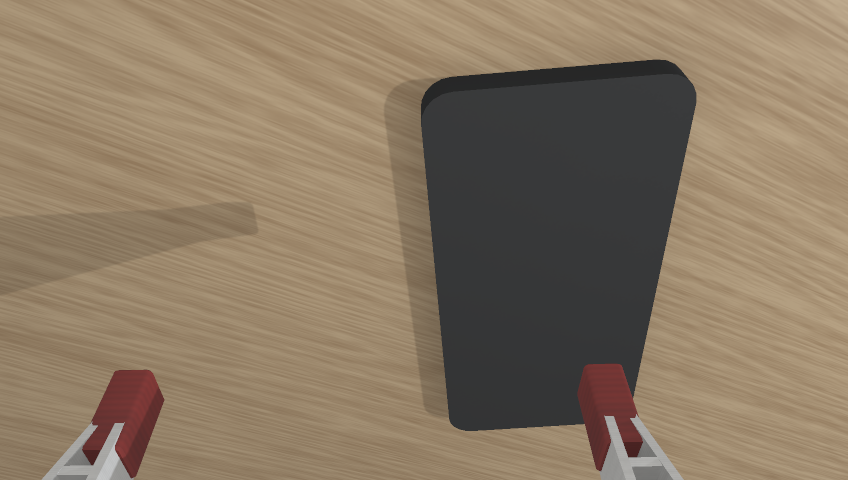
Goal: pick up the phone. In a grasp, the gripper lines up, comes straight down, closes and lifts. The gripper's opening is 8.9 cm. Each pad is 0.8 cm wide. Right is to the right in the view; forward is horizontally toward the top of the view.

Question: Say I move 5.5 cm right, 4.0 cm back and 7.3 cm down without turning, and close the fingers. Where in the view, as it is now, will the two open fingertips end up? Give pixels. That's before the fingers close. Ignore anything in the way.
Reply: (418, 283) and (675, 280)

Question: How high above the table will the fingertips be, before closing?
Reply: 0.3 cm

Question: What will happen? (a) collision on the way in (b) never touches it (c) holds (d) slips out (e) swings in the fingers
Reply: c

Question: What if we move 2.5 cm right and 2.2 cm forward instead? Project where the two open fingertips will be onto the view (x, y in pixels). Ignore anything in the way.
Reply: (259, 310) and (727, 304)

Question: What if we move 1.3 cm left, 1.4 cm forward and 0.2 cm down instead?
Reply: (80, 334) and (524, 328)

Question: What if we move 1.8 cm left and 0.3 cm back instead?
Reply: (78, 395) and (494, 389)
